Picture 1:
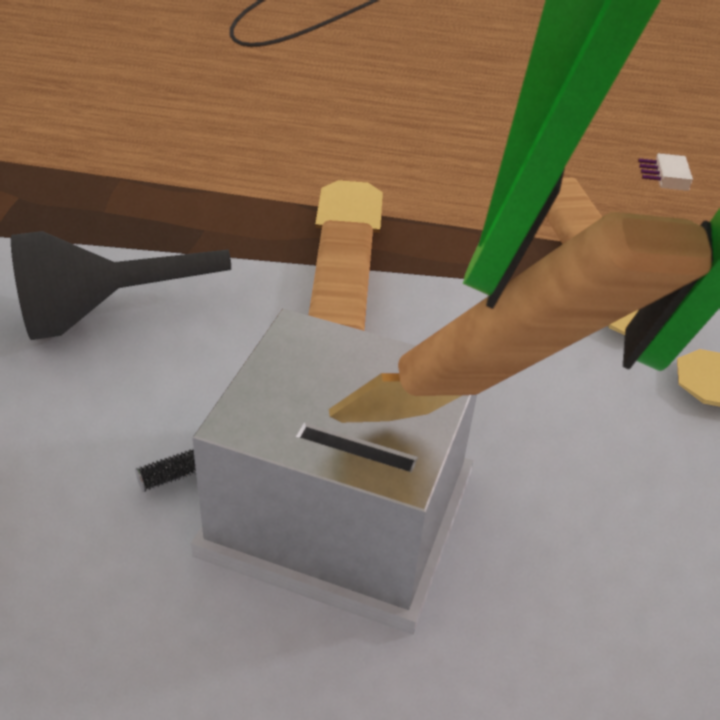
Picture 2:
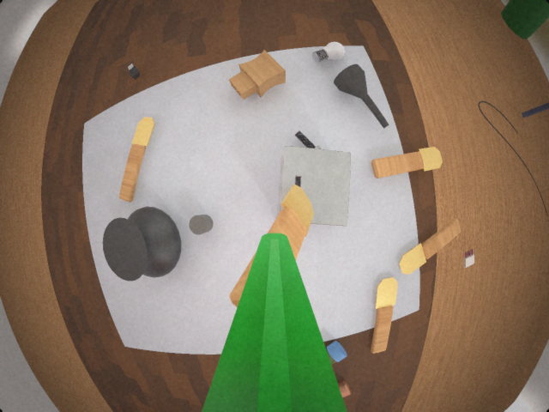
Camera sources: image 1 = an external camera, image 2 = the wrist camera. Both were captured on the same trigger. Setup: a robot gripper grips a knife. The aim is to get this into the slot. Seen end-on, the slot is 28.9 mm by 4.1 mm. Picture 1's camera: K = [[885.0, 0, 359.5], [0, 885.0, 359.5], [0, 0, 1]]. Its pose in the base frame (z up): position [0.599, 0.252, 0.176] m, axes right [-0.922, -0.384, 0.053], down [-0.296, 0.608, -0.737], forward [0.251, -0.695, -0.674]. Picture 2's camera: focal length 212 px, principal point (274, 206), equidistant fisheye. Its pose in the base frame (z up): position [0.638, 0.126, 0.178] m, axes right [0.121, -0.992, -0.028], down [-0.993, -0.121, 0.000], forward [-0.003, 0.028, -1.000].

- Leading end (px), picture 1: (365, 420)
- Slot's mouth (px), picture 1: (356, 446)
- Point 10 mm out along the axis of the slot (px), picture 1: (358, 418)
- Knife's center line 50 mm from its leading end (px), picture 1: (471, 356)
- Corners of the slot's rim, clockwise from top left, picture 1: (305, 424), (415, 458), (410, 470), (299, 435)
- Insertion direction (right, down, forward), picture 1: [-0.05, 0.74, 0.67]
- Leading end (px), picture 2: (305, 195)
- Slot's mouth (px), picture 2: (297, 195)
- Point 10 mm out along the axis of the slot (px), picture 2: (298, 194)
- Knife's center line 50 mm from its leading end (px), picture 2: (288, 233)
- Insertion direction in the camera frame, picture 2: [0.03, 0.00, 1.00]
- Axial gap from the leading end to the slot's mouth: 0.32 cm
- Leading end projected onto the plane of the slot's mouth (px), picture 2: (305, 195)
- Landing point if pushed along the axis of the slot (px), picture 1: (364, 429)

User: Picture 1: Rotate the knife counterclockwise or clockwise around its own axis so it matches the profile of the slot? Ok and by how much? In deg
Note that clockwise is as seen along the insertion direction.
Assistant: Clockwise, 35 degrees

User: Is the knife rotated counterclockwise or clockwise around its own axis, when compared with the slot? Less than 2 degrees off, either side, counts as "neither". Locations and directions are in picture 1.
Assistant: Counterclockwise

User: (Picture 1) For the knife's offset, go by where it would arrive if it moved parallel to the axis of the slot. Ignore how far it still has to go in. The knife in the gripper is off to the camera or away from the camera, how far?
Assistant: Away from the camera, 6.1 mm.

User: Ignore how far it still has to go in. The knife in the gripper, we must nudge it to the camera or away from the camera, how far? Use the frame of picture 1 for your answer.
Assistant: To the camera, 6.1 mm.

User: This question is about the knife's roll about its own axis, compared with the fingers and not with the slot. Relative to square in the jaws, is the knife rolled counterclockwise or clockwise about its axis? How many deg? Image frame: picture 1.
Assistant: Counterclockwise, 32 degrees

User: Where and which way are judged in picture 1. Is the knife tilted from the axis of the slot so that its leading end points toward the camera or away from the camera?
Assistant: Away
